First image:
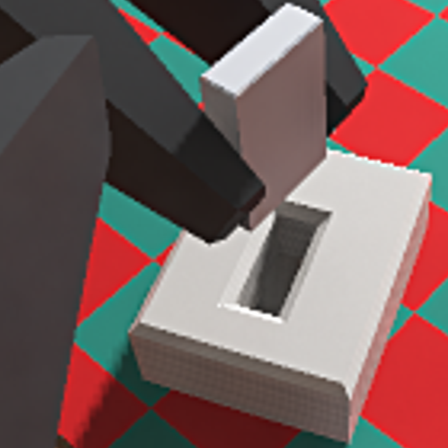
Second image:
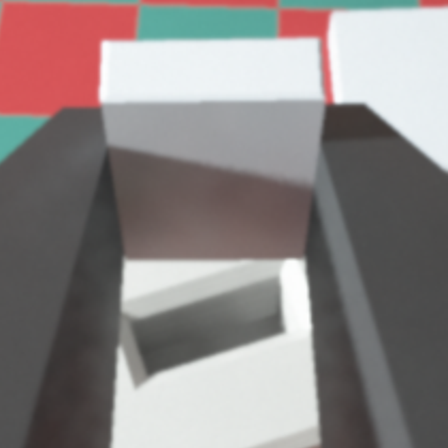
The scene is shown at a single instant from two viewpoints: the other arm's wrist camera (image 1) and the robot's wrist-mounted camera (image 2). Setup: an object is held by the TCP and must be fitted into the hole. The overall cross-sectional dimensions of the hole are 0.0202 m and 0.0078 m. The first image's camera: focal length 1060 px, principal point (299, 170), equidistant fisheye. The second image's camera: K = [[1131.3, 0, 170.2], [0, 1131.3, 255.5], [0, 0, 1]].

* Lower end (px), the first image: (274, 186)
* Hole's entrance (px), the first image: (277, 257)
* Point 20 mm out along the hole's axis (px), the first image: (270, 181)
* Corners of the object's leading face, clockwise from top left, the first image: (219, 214), (295, 140), (327, 158), (251, 234)
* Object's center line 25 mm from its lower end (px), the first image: (264, 70)
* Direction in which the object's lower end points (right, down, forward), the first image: [0.04, 0.65, 0.76]
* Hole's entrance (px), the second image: (215, 317)
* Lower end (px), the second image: (214, 236)
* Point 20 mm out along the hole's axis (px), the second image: (214, 238)
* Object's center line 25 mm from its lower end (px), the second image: (212, 98)
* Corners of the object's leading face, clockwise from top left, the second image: (127, 211), (300, 210), (302, 261), (126, 263)
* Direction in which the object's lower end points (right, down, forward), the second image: [0.04, 0.47, 0.88]
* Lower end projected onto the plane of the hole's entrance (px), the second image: (214, 313)
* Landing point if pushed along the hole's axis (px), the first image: (280, 258)
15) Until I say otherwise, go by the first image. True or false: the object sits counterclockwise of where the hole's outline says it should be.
False.
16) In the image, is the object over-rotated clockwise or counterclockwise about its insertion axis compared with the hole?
clockwise
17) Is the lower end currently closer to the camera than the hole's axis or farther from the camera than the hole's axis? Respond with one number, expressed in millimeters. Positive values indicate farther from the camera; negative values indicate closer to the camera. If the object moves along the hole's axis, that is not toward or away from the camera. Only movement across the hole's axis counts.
-0.4
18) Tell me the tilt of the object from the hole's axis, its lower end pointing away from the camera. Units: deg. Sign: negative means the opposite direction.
0
